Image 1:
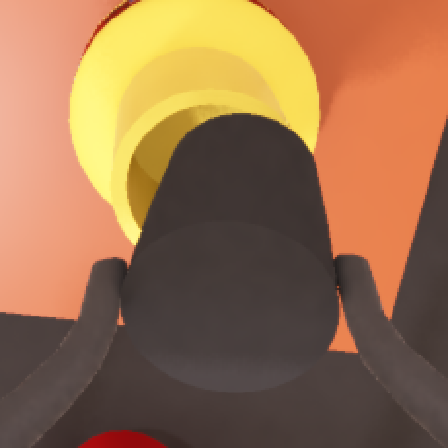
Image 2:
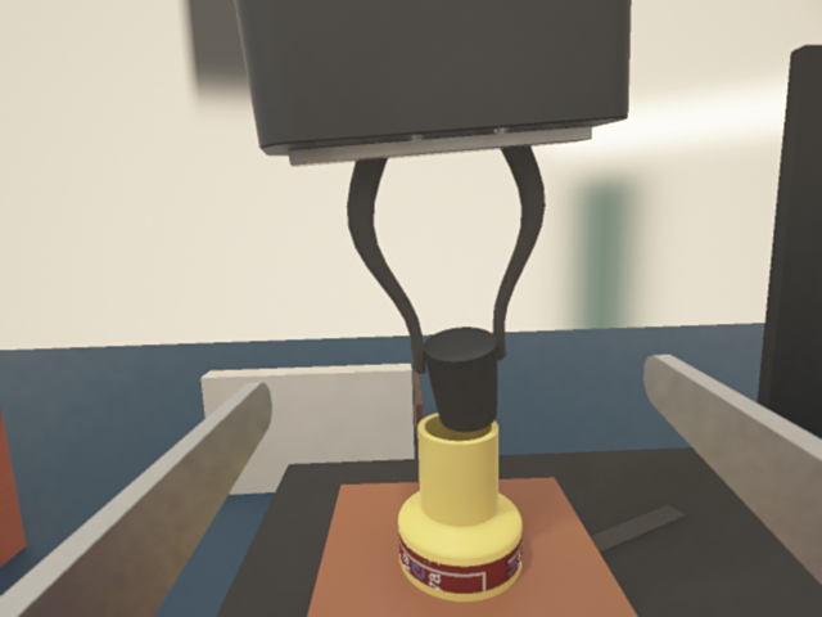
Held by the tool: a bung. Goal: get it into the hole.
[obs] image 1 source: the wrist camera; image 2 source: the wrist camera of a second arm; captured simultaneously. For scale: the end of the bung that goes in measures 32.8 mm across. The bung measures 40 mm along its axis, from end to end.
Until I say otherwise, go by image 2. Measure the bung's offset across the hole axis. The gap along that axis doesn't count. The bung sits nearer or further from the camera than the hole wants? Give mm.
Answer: Further, 4.4 mm.
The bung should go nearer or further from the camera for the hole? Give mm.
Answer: Nearer, 4.4 mm.
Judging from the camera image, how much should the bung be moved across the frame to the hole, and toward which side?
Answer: 5.0 mm toward the left
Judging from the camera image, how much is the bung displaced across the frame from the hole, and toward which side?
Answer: 5.0 mm toward the right
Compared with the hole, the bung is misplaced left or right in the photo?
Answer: Right
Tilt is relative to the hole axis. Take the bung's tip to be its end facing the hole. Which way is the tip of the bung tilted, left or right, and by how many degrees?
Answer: Right, 5 degrees
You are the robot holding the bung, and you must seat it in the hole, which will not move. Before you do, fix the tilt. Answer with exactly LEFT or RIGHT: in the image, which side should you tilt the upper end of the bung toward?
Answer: RIGHT
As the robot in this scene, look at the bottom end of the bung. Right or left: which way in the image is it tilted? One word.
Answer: right
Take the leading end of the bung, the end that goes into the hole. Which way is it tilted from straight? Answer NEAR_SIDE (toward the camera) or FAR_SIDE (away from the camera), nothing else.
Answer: FAR_SIDE
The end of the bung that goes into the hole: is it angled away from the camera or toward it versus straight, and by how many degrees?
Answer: Away from the camera, 14°
